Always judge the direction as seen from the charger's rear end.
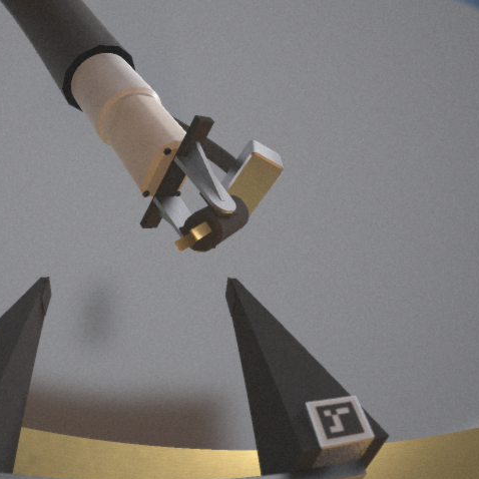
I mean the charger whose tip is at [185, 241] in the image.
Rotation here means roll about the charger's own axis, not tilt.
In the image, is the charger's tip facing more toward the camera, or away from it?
toward

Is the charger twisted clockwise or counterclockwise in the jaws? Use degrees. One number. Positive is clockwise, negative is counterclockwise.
-18
